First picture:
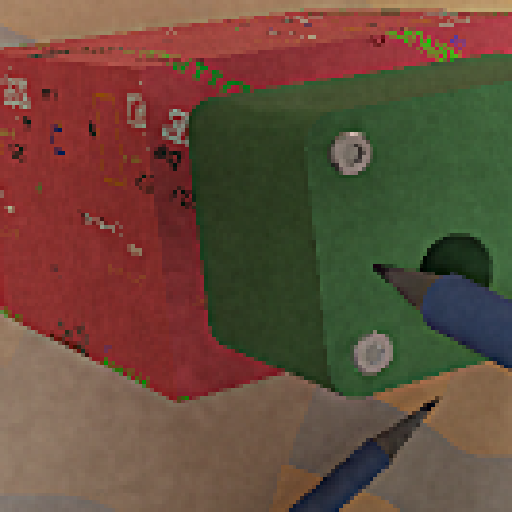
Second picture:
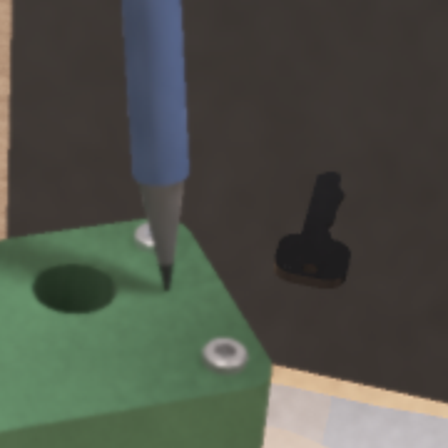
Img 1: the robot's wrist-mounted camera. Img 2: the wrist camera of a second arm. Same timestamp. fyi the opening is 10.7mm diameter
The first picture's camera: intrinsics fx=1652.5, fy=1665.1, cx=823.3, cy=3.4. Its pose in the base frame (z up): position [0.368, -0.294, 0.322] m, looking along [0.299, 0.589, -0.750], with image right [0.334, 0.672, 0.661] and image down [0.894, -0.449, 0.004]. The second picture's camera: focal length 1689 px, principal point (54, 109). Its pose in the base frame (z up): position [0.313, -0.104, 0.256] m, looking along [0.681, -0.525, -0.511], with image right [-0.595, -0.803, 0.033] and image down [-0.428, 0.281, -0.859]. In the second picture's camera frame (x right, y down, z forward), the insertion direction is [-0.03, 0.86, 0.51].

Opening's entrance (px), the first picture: (456, 275)
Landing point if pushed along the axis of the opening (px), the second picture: (167, 291)
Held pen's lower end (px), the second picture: (167, 290)
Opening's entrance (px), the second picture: (74, 287)
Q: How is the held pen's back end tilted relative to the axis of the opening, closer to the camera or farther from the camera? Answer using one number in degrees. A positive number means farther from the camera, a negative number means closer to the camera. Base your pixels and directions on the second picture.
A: 7
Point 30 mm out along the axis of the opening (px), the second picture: (84, 84)
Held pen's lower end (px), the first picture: (375, 266)
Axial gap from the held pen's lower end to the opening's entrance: 0 mm
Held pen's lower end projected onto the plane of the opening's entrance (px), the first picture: (374, 265)
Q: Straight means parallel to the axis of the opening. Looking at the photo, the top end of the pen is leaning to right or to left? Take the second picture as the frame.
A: left
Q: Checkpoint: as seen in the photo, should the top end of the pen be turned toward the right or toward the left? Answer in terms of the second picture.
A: right
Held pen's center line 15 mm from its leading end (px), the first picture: (440, 299)
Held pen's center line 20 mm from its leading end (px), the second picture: (159, 147)
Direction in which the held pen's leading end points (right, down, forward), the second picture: [0.07, 0.92, 0.39]
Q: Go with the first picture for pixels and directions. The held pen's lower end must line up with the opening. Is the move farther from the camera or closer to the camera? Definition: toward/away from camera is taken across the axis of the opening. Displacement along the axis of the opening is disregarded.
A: Farther
